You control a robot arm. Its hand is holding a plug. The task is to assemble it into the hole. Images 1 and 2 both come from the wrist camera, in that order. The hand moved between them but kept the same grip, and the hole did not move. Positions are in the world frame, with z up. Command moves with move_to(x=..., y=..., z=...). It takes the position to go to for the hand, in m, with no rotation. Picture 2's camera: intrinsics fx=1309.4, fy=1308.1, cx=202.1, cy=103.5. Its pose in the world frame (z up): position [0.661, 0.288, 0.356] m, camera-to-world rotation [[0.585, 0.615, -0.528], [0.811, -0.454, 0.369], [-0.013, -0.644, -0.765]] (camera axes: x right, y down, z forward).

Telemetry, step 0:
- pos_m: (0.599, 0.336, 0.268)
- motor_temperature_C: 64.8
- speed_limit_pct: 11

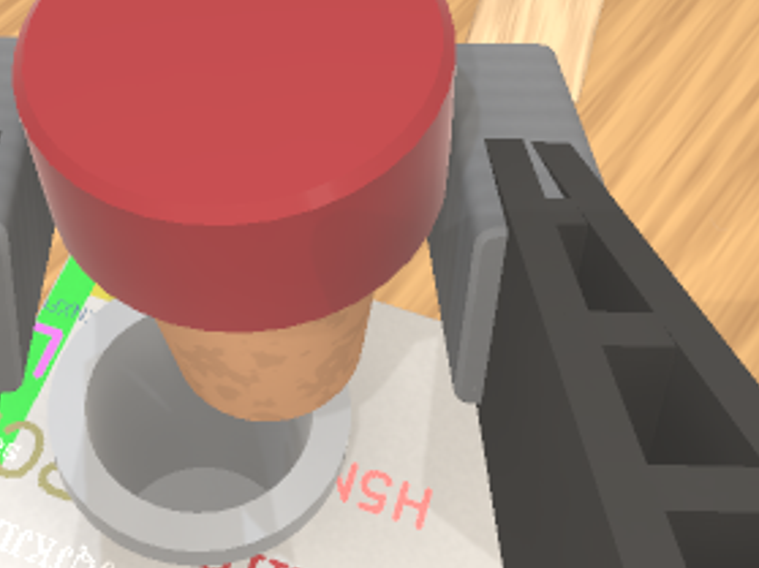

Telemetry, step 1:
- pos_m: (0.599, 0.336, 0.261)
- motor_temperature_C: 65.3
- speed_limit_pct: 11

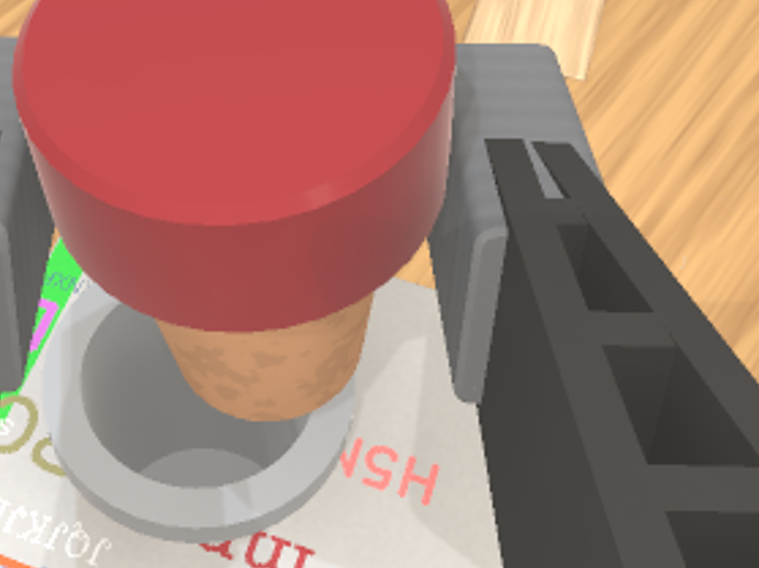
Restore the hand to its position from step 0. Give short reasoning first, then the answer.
Now at (0.599, 0.336, 0.261)
Move by (0.000, 0.000, 0.007)
x: 0.599 + 0.000 = 0.599
y: 0.336 + 0.000 = 0.336
z: 0.261 + 0.007 = 0.268
Final answer: move_to(x=0.599, y=0.336, z=0.268)

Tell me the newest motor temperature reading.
65.3 C

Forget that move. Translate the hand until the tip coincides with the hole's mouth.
move_to(x=0.595, y=0.330, z=0.254)
